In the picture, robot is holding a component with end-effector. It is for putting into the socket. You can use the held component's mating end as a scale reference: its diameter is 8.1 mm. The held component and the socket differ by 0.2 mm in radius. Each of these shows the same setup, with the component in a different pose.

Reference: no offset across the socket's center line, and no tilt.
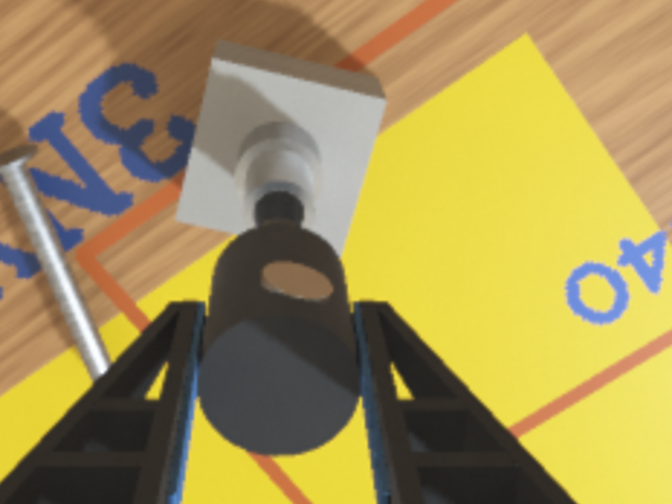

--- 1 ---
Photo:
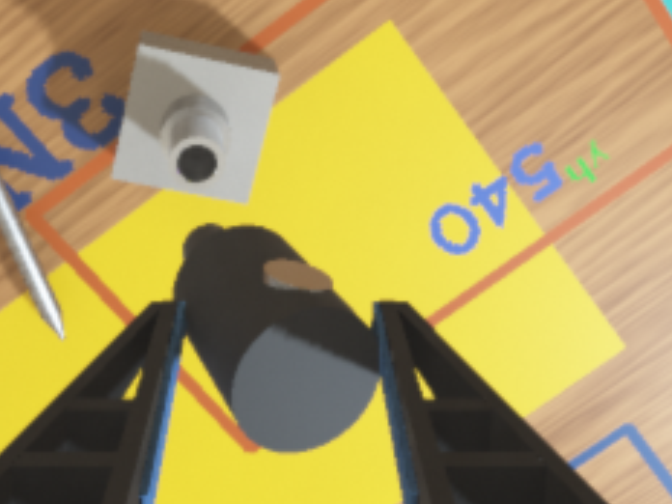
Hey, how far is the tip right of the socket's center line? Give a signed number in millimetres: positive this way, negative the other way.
0.8
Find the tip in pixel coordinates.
(206, 247)
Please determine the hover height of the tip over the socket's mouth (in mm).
55.4

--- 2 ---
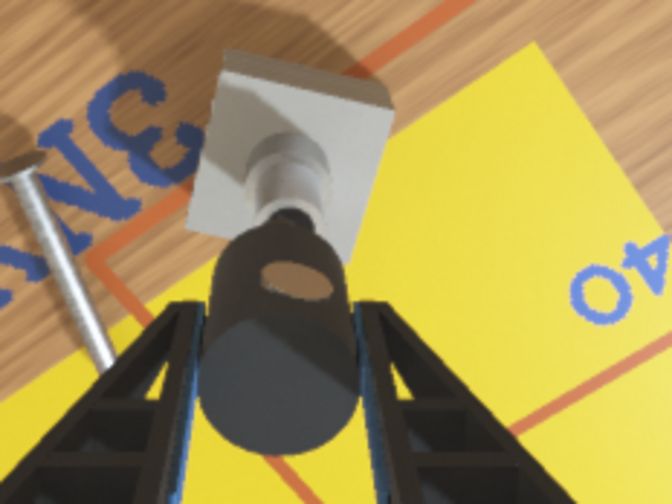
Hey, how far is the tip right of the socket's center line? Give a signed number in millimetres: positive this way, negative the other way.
-1.8
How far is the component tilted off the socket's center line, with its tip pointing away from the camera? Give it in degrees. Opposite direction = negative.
2
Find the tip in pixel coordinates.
(278, 241)
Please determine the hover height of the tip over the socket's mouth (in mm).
10.6

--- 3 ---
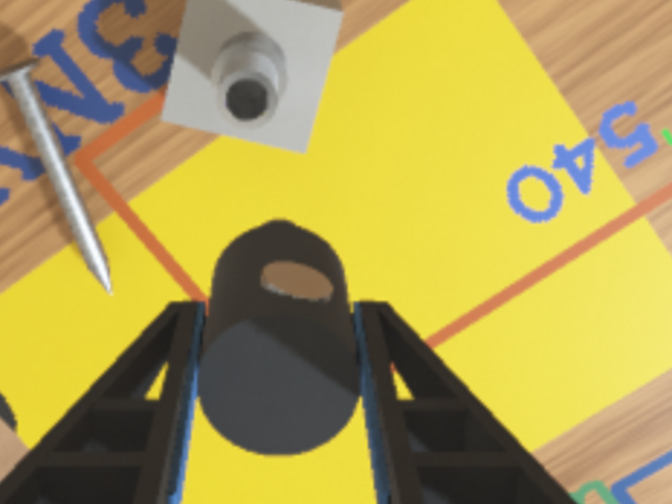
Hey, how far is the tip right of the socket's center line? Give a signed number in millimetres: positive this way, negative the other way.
6.8
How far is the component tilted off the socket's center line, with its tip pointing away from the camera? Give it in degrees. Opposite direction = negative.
0
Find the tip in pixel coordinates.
(279, 241)
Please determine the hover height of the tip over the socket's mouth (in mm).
42.1

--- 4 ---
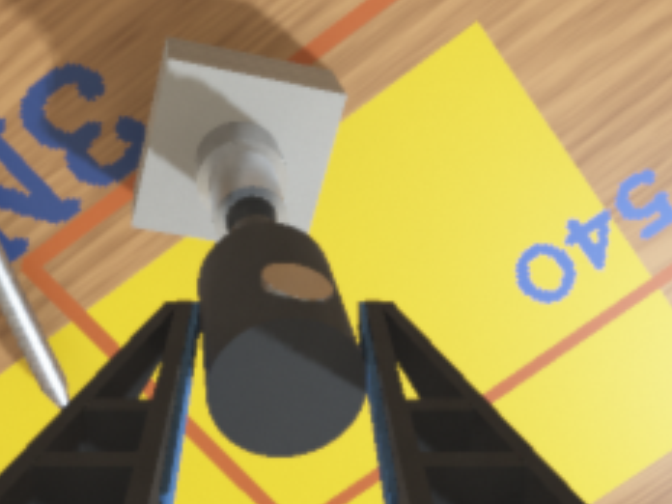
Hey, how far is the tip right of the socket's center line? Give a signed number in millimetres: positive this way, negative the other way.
-0.1
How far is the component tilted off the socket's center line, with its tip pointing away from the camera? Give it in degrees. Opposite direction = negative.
0
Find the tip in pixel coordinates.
(254, 237)
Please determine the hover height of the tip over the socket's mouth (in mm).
6.1

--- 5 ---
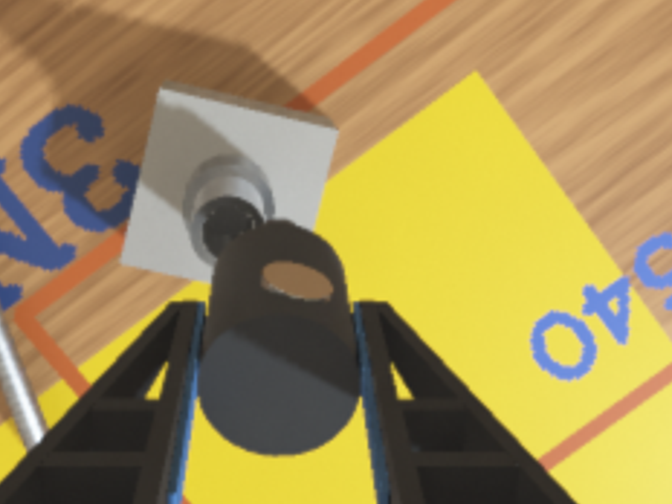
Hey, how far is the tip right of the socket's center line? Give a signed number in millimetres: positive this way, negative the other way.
7.8
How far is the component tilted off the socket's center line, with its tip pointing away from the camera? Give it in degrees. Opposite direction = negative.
-9
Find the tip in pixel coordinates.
(278, 241)
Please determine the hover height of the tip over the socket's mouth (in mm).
2.8

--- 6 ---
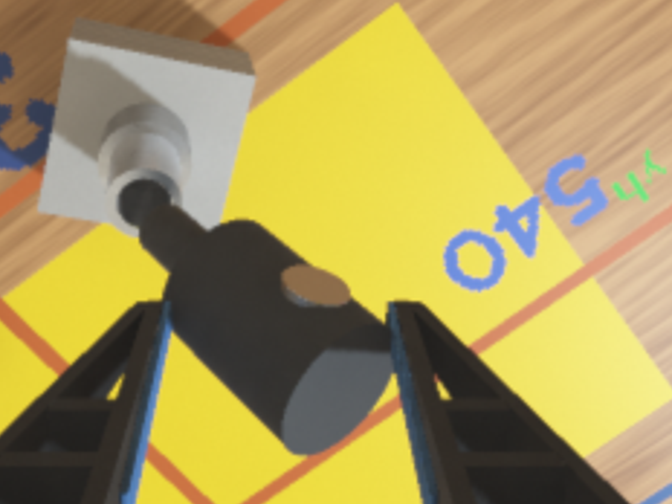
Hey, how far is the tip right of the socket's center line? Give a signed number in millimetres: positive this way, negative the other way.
2.5
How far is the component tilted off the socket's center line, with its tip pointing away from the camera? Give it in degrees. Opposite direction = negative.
-10
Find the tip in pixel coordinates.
(160, 226)
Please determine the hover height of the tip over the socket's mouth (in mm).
9.3

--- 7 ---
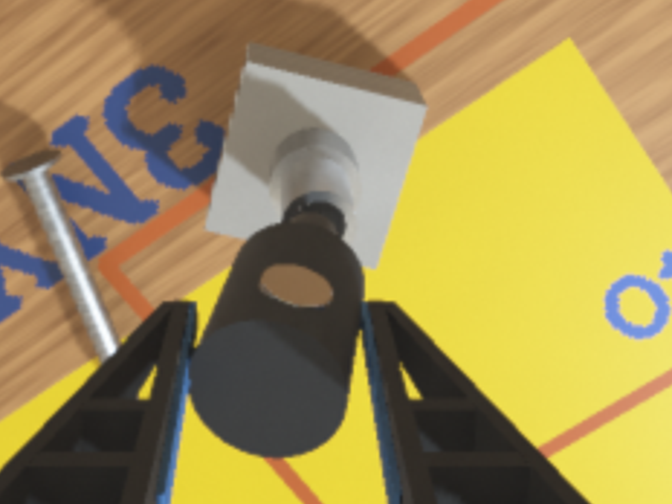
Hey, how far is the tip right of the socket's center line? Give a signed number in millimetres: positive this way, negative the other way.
-1.3
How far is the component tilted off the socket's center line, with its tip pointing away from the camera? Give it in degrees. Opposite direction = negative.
-2
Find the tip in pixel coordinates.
(311, 235)
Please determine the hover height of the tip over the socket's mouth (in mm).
3.6
